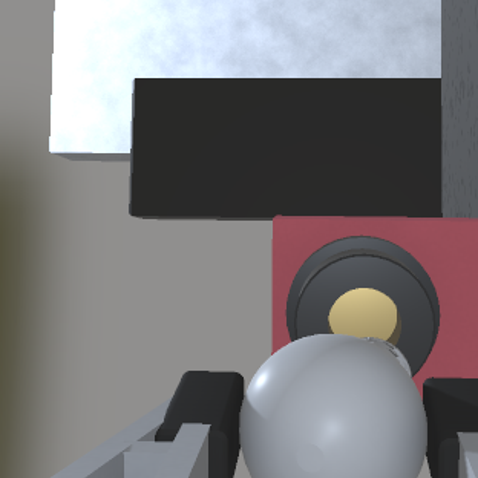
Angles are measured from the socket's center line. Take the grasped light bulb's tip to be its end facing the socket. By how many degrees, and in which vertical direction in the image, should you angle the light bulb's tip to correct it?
3.3° down
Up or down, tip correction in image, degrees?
Down 3.3°
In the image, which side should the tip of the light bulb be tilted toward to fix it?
Left
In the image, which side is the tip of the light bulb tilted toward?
Right
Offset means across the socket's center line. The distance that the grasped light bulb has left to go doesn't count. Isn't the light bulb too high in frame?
No
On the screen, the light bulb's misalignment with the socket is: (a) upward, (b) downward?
(b) downward
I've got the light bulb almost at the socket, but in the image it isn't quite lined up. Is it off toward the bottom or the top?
bottom
